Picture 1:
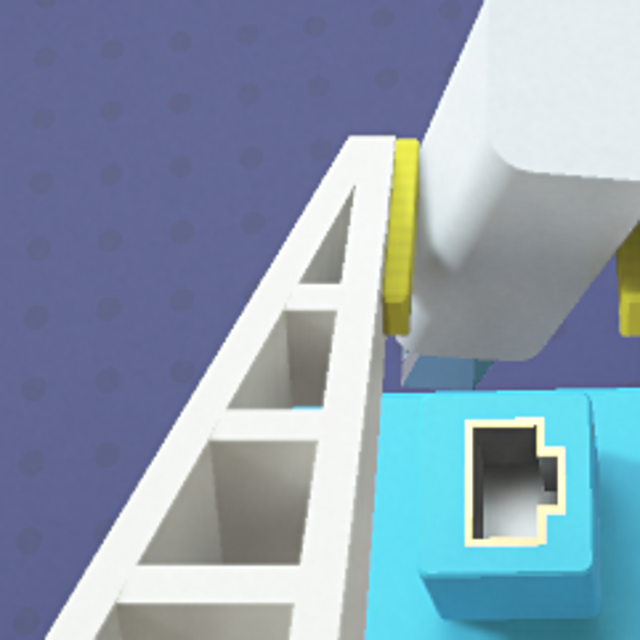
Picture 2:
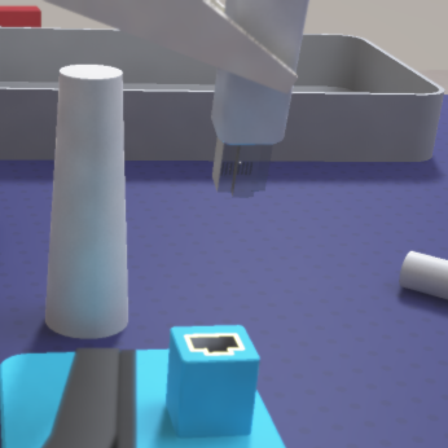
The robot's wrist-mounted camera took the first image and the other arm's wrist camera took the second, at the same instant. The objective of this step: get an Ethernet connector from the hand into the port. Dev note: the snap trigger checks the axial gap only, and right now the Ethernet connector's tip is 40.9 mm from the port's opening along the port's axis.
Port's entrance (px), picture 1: (505, 481)
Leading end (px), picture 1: (438, 327)
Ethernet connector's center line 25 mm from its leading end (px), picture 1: (493, 232)
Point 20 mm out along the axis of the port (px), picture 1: (490, 428)
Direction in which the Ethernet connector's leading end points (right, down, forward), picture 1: [-0.21, 0.49, 0.85]
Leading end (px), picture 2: (238, 184)
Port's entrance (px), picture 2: (214, 342)
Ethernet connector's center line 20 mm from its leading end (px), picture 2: (249, 109)
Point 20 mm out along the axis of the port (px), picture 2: (220, 270)
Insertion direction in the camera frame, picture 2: [-0.04, 0.87, 0.49]
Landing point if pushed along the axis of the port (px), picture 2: (223, 336)
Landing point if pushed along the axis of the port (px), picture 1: (475, 451)
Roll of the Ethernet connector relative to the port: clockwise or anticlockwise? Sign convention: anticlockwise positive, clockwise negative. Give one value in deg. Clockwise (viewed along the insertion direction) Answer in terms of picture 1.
0
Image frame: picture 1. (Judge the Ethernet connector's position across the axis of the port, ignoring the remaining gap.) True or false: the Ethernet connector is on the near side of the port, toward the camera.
False
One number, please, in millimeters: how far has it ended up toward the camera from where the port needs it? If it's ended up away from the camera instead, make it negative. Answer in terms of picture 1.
-4 mm
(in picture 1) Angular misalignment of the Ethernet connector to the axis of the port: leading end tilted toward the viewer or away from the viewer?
Away
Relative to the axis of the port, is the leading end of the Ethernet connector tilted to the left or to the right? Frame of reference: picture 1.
Left
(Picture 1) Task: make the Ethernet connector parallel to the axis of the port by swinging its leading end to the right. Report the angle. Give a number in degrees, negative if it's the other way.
15
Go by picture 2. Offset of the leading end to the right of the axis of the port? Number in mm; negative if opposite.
2
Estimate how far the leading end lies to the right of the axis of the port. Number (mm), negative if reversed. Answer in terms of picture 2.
2
